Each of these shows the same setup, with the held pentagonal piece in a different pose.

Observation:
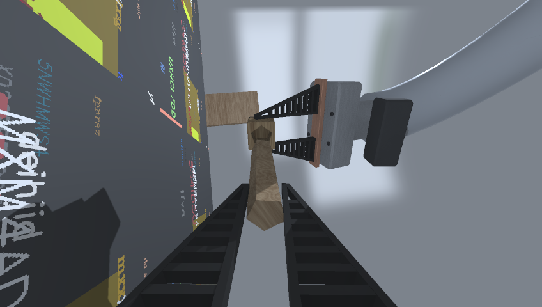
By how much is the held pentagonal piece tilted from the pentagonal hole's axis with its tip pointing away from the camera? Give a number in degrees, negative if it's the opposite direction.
0.0
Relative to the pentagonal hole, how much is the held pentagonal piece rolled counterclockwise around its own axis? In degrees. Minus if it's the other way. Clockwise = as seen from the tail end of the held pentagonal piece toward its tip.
28.4
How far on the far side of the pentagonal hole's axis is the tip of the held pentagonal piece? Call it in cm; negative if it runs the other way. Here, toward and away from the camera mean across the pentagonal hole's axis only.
0.36
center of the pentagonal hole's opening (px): (261, 136)

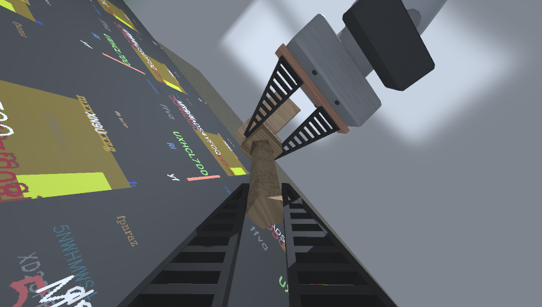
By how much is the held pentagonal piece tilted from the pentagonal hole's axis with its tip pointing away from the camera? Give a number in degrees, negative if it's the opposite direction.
3.9
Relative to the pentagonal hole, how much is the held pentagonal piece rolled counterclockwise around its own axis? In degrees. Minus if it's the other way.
-19.9
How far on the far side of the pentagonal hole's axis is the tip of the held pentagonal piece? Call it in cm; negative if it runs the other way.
0.12
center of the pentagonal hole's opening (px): (261, 150)

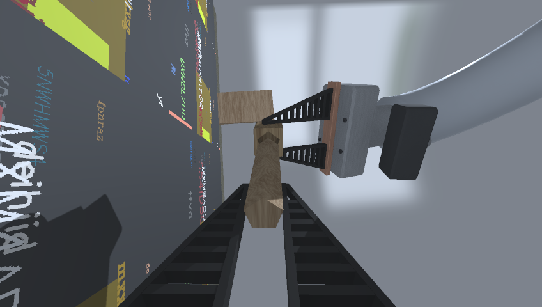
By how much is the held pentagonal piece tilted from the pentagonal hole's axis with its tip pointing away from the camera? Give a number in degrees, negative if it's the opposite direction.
0.0
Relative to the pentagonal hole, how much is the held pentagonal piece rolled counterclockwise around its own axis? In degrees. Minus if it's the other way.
0.0
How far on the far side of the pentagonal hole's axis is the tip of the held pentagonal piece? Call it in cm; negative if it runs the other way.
0.00
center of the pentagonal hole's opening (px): (268, 142)
